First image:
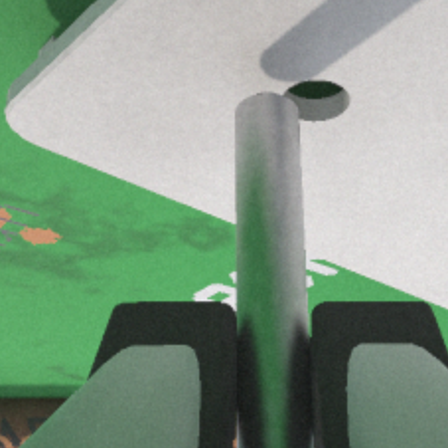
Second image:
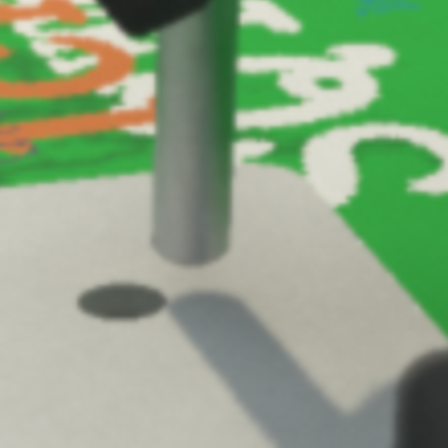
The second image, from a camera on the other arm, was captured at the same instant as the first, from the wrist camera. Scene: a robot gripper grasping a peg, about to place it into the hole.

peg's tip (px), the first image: (266, 107)
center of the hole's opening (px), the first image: (315, 101)
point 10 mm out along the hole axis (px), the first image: (318, 194)
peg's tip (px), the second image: (190, 254)
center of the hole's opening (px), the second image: (122, 301)
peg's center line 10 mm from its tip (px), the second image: (194, 128)
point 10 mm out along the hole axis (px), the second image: (119, 173)
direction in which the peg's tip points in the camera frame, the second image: [-0.03, 0.88, 0.47]
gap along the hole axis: 3 mm
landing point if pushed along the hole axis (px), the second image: (190, 288)
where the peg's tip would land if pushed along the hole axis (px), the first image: (266, 81)
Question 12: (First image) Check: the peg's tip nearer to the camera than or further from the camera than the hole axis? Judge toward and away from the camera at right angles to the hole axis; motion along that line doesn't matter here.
nearer
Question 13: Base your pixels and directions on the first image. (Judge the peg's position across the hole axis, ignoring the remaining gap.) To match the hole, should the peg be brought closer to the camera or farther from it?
Farther
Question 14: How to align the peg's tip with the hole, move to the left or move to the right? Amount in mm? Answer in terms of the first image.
5 mm right
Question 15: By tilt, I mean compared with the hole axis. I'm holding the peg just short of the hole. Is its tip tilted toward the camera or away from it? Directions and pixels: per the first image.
Away from the camera.
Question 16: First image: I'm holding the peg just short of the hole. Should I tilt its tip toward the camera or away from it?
Toward the camera.
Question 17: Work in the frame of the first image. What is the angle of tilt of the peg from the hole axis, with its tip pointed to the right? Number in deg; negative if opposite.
-1
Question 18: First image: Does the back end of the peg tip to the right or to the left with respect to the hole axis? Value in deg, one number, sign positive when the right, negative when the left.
1
